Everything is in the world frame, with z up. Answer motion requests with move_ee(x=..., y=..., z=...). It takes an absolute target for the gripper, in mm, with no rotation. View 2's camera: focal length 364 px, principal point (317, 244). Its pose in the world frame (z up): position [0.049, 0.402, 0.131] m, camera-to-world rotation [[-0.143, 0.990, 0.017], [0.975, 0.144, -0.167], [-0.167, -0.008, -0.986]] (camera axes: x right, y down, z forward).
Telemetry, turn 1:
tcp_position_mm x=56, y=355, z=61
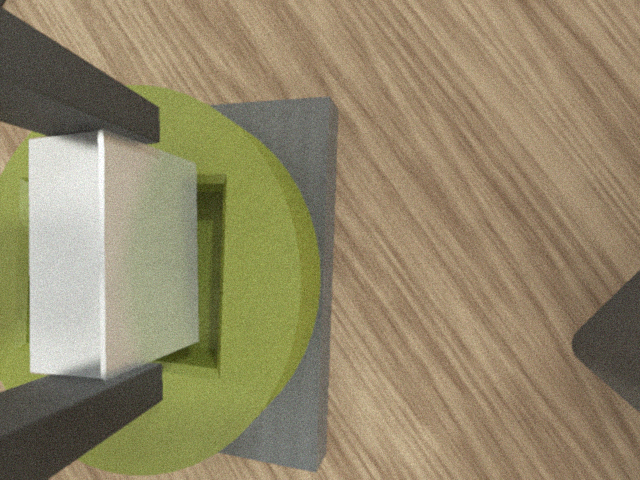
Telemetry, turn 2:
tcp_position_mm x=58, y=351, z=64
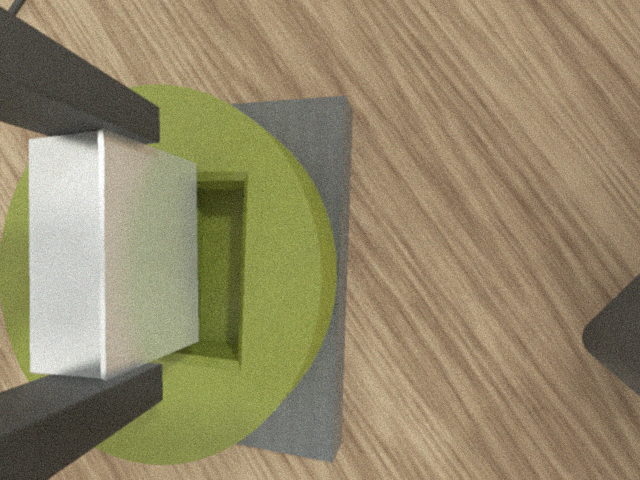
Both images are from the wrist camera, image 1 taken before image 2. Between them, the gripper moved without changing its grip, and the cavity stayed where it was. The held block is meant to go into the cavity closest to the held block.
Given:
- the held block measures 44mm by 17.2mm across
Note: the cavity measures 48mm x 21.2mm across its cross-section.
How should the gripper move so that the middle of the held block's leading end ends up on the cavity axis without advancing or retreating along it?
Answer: move_ee(x=62, y=357, z=65)
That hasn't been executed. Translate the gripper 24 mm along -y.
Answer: move_ee(x=58, y=327, z=64)
